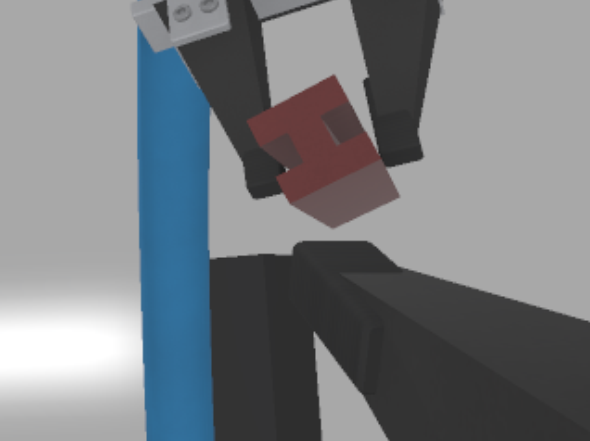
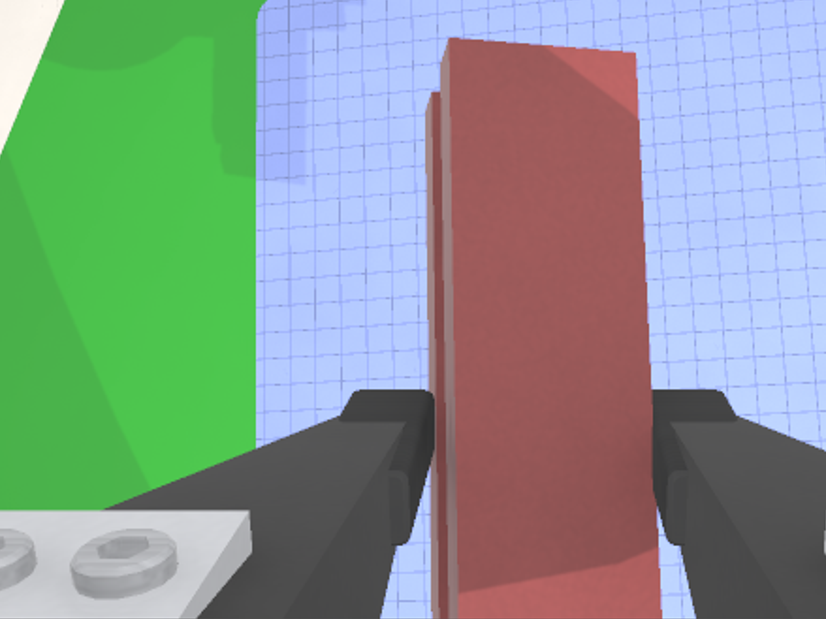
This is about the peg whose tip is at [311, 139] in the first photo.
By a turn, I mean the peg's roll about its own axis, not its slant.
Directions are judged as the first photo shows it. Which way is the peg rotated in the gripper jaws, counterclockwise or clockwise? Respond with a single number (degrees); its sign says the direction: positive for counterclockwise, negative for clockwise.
13.5
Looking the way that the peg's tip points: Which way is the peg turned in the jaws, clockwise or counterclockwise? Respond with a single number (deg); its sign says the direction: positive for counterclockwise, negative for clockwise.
-13.5
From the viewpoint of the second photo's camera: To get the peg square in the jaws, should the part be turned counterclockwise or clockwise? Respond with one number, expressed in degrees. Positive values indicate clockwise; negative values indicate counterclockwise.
-13.5
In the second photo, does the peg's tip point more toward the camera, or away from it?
away
